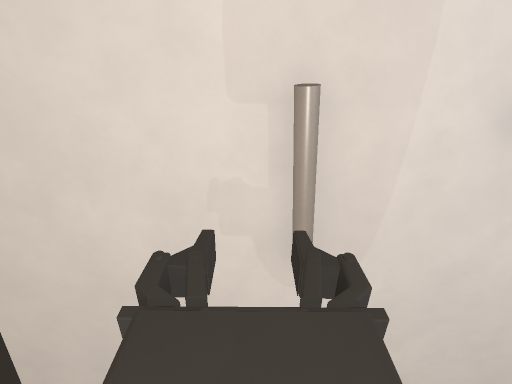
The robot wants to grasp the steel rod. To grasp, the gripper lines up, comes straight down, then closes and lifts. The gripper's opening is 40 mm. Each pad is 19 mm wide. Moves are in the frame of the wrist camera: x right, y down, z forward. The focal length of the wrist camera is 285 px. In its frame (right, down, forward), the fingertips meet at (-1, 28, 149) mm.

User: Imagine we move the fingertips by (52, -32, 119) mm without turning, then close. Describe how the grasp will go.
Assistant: It's held firmly, and lifts cleanly.

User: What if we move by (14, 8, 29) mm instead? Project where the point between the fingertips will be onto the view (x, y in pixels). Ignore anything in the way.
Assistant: (275, 250)

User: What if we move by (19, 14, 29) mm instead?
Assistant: (284, 258)
